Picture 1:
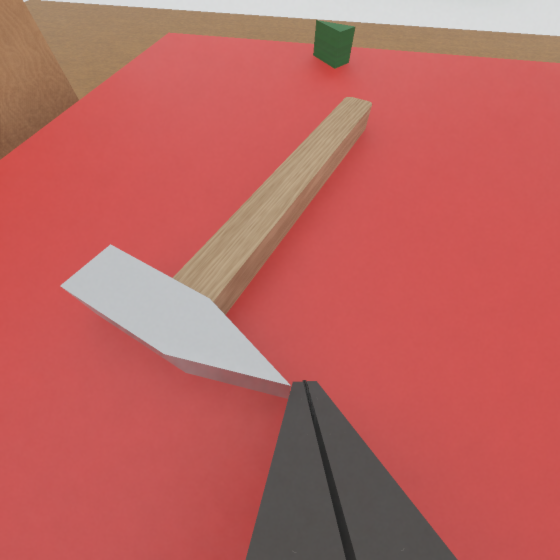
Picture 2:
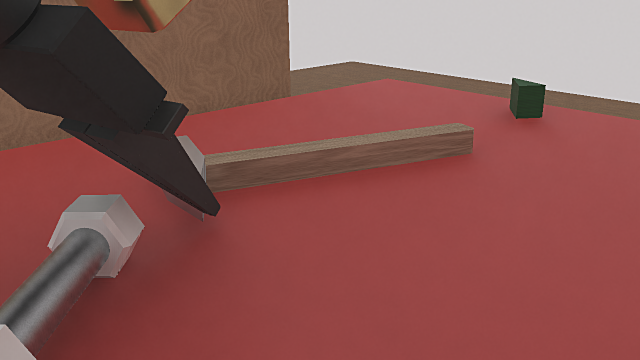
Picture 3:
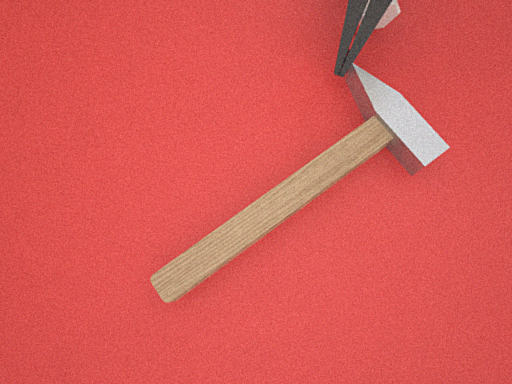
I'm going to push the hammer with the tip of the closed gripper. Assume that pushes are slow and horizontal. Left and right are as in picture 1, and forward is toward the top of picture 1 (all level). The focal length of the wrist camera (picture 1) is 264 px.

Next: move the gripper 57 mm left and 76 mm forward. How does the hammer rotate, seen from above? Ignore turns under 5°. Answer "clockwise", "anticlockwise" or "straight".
anticlockwise
